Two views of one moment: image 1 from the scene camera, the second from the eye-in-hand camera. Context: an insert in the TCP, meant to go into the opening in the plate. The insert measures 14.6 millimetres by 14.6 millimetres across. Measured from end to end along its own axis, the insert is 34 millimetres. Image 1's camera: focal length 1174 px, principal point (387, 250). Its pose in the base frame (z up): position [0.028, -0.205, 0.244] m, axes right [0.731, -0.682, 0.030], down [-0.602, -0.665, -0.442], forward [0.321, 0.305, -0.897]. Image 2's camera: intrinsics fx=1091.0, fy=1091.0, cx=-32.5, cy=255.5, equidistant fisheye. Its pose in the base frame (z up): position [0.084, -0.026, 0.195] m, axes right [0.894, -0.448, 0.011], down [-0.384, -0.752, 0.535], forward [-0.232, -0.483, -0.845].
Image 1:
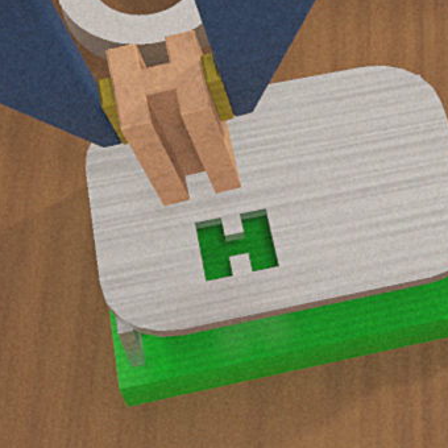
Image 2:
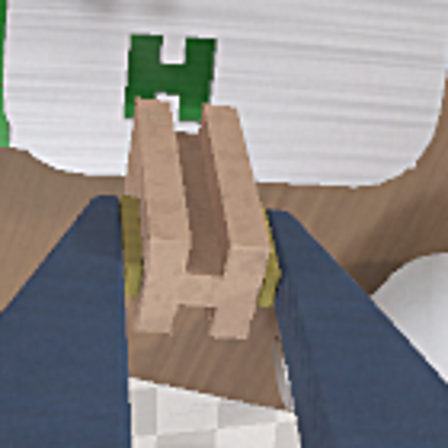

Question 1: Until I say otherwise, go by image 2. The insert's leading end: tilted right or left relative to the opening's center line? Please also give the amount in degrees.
Right, 5°
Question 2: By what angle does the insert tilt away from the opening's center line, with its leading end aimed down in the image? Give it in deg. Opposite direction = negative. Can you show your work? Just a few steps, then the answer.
Leading end at (179, 144)
30 mm back along its center line: (198, 273)
If it were straight, that would be at (228, 220)
The difference has a component of 56.9 px down in the image
At about 7.56 px/mm, that's 56.9 / 7.56 = 7.5 mm
Its tail end leans asin(7.5 / 30) = 14° that way, so its leading end points up in the image
So: -14
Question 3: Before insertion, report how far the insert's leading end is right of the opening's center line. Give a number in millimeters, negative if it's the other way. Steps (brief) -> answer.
Leading end at (179, 144), opening at (170, 79)
Gap along the axis ≈ 31.0 mm
Pushed straight in, it lands at (143, 89)
Its miss has a component of 26.1 px left
Scale that way ≈ 5.67 px/mm
Offset = 26.1 / 5.67 = 4.6 mm
So: -4.6
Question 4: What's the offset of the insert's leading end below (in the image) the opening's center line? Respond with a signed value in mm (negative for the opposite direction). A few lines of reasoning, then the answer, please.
Leading end at (179, 144), opening at (170, 79)
Gap along the axis ≈ 31.0 mm
Pushed straight in, it lands at (143, 89)
Its miss has a component of 10.4 px down in the image
Scale that way ≈ 5.6 px/mm
Offset = 10.4 / 5.6 = 1.9 mm
So: +1.9
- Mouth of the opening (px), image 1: (236, 244)
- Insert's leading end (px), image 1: (195, 162)
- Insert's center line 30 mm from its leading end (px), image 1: (162, 88)
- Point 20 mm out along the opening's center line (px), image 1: (224, 185)
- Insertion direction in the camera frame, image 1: [0.01, 0.57, 0.82]
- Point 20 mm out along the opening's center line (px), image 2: (194, 111)
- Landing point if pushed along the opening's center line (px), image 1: (216, 256)
